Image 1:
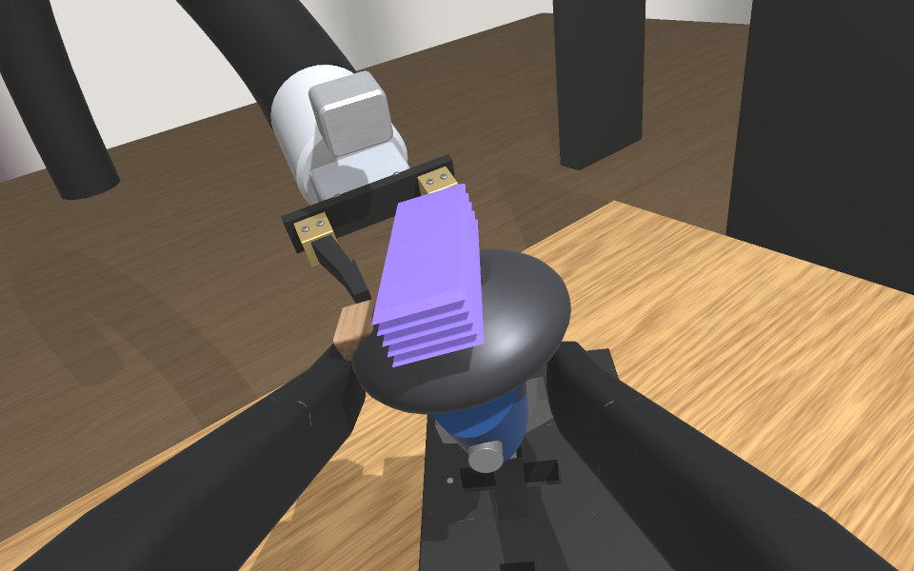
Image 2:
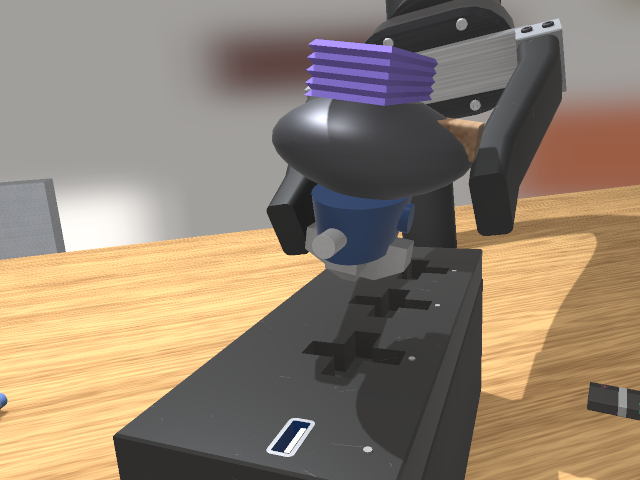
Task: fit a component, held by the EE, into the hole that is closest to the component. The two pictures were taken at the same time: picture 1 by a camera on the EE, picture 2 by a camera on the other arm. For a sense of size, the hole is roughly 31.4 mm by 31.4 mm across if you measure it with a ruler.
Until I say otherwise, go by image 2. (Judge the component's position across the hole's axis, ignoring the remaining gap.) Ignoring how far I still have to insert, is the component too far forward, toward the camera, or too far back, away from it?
It's too far back.

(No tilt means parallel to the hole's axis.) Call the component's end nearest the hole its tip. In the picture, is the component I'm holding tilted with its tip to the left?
Yes

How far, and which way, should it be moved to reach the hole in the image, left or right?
2 mm left

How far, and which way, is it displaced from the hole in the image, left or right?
2 mm right

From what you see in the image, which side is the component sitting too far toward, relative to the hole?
The right

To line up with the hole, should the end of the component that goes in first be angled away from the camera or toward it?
toward

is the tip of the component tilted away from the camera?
yes

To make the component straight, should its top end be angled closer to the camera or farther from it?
It should be angled farther from the camera.
